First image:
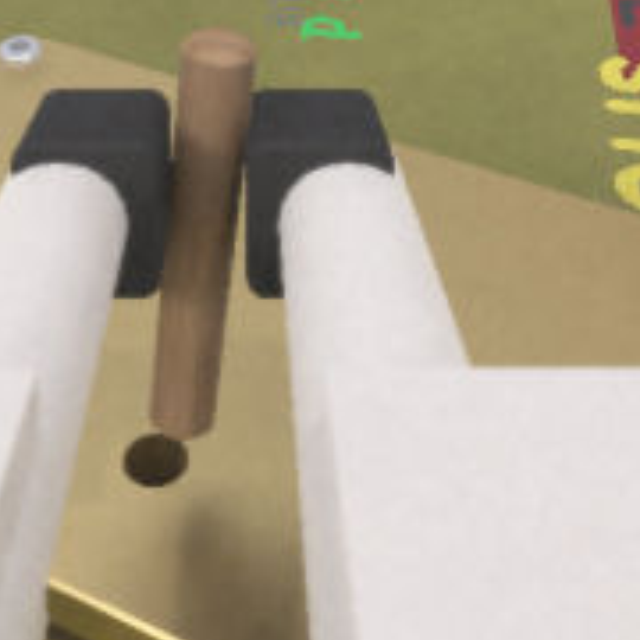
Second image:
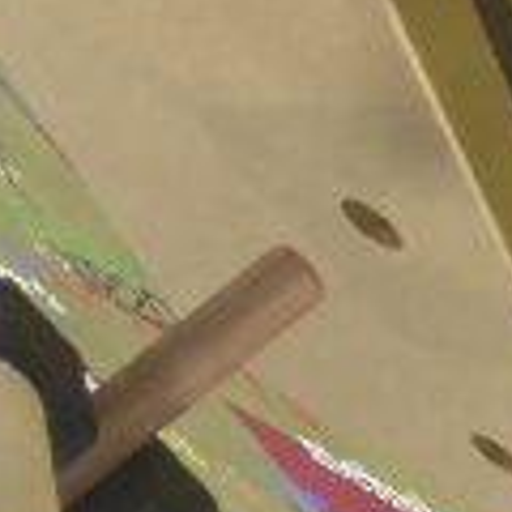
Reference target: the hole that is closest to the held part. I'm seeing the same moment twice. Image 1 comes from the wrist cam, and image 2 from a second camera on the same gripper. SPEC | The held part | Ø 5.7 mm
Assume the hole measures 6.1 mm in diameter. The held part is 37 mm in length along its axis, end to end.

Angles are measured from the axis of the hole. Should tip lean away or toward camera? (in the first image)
away

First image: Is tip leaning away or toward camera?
toward

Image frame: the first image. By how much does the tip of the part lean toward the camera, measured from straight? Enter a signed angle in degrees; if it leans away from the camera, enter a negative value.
8°

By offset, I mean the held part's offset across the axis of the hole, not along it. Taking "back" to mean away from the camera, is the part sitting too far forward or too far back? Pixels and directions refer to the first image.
too far forward

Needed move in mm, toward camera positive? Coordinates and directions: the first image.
-2.5 mm

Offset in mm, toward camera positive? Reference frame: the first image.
2.5 mm

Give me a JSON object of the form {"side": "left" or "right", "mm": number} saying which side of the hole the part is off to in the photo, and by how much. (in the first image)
{"side": "right", "mm": 2.6}

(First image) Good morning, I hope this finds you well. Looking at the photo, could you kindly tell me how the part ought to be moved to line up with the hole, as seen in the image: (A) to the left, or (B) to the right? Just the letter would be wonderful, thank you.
A

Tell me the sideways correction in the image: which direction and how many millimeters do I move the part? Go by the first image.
Left, 2.6 mm

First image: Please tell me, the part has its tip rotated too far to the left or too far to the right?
Too far to the left.

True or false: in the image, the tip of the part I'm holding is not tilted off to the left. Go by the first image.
False

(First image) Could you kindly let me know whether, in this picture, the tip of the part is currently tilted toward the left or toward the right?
The tip is tilted toward the left.
